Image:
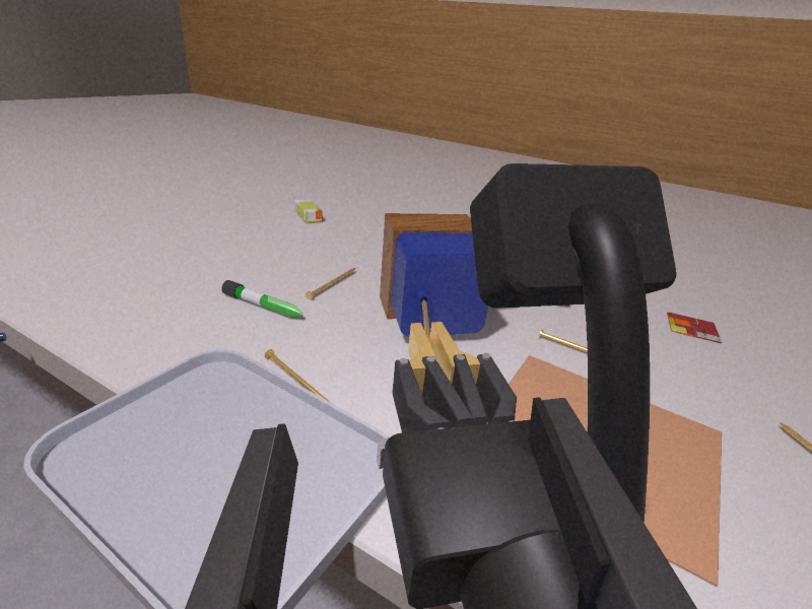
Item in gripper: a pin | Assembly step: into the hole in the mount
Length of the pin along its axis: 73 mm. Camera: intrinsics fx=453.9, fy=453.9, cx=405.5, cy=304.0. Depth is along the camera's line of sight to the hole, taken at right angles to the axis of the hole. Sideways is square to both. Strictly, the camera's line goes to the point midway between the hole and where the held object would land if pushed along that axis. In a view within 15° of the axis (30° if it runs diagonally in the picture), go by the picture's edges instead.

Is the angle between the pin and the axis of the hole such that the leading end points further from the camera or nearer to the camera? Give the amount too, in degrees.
6 degrees further
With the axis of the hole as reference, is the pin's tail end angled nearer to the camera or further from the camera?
Nearer
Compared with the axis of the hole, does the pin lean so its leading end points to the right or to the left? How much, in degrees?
10 degrees right
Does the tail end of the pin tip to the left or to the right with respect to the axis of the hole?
Left
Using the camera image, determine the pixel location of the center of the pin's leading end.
[423, 299]
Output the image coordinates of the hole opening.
[423, 299]
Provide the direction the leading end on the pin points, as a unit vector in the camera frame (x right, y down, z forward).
[-0.02, -0.49, 0.87]
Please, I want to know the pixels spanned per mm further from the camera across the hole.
1.1
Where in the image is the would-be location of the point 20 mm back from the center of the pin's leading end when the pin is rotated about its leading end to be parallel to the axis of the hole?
[430, 314]
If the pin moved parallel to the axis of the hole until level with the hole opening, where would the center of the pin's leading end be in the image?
[423, 299]
